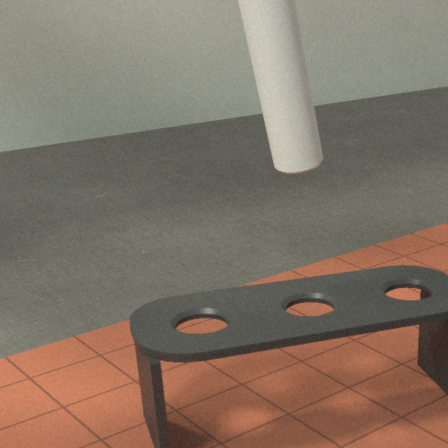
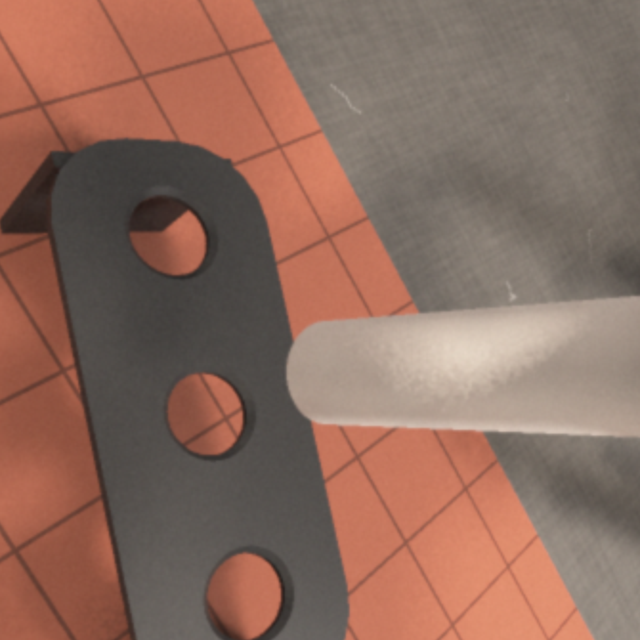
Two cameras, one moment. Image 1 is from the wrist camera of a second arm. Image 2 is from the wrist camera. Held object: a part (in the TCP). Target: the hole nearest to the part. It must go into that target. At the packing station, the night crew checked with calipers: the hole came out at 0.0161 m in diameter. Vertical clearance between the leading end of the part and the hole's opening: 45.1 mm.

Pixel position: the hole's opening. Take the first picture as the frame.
(309, 304)

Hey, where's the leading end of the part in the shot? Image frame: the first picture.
(299, 164)

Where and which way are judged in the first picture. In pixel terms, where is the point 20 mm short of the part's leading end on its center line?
(286, 100)

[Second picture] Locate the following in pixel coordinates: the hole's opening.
(211, 412)

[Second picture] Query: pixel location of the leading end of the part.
(322, 372)

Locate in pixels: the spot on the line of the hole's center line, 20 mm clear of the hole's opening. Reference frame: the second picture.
(262, 392)

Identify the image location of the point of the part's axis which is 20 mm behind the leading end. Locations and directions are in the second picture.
(422, 370)

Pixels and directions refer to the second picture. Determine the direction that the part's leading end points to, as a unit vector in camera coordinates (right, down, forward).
[-0.74, 0.01, 0.67]

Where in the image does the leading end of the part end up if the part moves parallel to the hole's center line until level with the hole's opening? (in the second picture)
(193, 421)

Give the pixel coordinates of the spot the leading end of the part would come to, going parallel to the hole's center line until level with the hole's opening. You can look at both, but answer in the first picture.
(302, 300)

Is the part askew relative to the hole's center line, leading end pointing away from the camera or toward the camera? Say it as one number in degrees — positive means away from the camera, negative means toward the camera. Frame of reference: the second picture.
-4

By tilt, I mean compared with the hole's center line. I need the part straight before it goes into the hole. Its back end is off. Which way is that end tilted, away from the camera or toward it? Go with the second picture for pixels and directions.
Away from the camera.

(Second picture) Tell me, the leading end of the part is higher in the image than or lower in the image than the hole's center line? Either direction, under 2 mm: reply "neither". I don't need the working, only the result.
neither

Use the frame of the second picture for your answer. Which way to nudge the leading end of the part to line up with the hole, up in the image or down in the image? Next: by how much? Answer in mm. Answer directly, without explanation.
0 mm

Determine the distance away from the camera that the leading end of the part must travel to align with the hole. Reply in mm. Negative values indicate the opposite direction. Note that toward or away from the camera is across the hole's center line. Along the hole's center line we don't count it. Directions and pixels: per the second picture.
+4

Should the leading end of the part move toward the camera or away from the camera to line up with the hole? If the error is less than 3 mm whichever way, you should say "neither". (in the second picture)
away

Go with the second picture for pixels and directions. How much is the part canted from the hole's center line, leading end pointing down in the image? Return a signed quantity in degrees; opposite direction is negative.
-13

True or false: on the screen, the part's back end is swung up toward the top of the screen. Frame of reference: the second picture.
False
